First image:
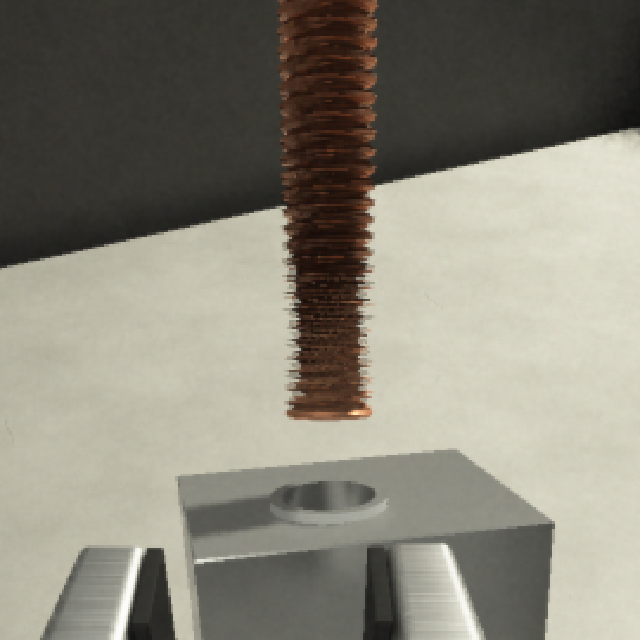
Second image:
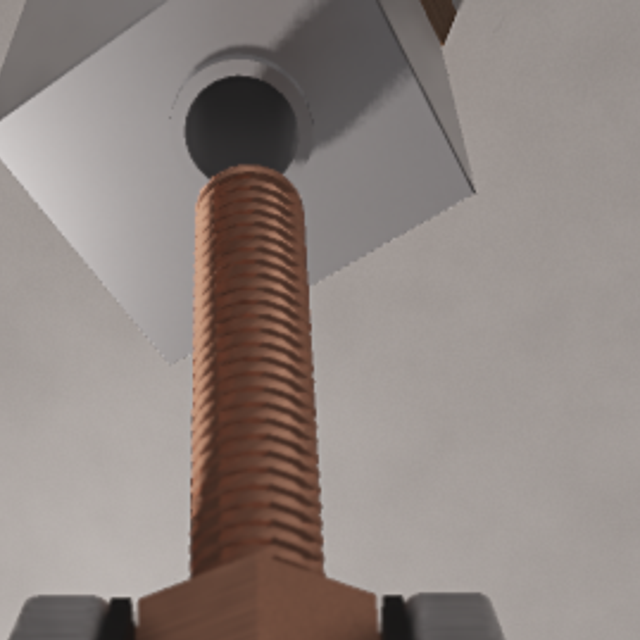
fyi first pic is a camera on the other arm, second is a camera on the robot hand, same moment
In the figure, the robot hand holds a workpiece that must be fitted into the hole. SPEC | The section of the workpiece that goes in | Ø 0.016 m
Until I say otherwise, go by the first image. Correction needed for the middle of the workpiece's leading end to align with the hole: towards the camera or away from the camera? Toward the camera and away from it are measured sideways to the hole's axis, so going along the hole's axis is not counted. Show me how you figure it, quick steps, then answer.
The first image: tip at (329,416), hole at (328,494)
The second image: tip at (250,211), hole at (241,135)
Let g be the gap along the axis, d the offset away from the first image's camera, and s the offset to the right in the first image
s ≈ 0.6 mm
In the first image it looks 13.7 mm out along the axis: 0.95 g + 0.31 d = 13.7
In the second image it looks 9.8 mm out along the axis: 0.41 g + 0.83 d + 0.37 s = 9.8
Solving: g = 12.7 mm, d = 5.3 mm
=> towards
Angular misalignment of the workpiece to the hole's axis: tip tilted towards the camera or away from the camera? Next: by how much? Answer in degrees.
towards, 8 degrees
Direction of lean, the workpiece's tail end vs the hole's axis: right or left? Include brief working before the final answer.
Tip at (329,416)
50 mm back along its center line: (327,97)
If it were straight, that would be at (317,89)
The difference has a component of 10.1 px right
At about 6.4 px/mm, that's 10.1 / 6.4 = 1.6 mm
Its tail end leans asin(1.6 / 50) = 2° that way, so its tip points left
=> right
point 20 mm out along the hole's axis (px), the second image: (239,201)
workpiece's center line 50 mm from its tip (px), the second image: (255,471)
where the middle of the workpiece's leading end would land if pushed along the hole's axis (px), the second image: (251,169)
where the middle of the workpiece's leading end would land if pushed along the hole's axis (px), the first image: (331,485)
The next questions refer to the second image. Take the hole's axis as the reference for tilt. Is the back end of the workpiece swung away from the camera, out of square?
Yes
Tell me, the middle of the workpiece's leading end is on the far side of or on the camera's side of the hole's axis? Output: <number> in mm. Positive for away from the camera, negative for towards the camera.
+5.1
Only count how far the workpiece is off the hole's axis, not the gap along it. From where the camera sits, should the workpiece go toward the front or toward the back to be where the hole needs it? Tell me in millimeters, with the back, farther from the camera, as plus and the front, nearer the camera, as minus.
-5.1 mm
